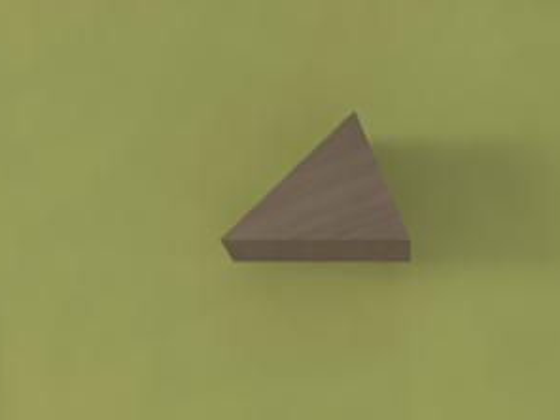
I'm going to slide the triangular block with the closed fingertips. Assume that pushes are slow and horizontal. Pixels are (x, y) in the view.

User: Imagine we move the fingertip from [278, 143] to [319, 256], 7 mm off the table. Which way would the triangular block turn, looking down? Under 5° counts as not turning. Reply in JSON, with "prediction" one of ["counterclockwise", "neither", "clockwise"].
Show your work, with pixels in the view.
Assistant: In the view, it goes mostly down.
The center of mass is at [331, 209]. Projected to the push's height, it's at [333, 217].
The push's line passes left of the center of mass.
Pushing down, left of the center of mass, turns it counterclockwise.
Answer: {"prediction": "counterclockwise"}
